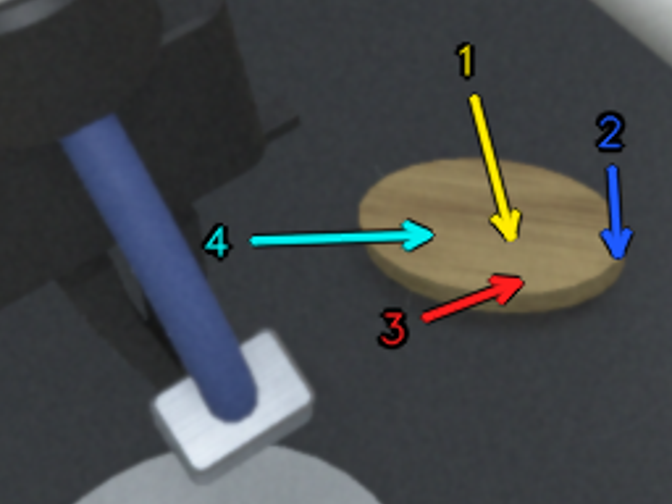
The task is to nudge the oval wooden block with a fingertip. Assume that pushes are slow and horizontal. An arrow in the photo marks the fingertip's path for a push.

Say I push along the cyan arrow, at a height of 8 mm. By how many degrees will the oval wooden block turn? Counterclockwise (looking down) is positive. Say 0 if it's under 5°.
0
